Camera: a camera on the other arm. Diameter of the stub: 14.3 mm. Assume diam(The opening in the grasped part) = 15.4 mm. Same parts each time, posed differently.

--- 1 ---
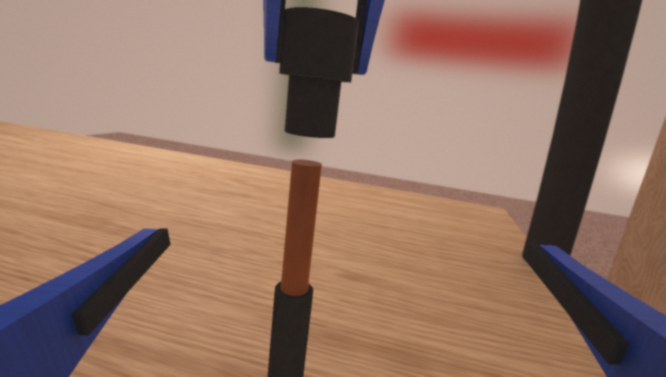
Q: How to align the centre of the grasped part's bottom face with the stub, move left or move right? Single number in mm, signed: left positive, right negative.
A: 0.0
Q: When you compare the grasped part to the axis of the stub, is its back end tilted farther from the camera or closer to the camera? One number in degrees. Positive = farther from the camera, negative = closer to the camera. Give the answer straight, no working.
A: 0

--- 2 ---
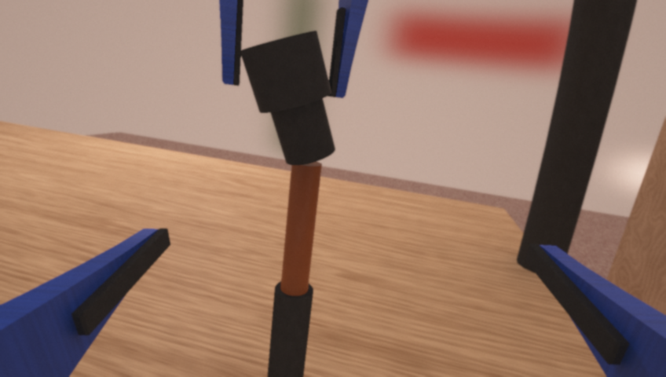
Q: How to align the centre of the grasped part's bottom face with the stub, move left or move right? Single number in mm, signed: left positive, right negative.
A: +1.4
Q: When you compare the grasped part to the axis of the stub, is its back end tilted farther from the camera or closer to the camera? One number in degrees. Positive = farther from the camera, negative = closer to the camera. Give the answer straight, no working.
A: -7
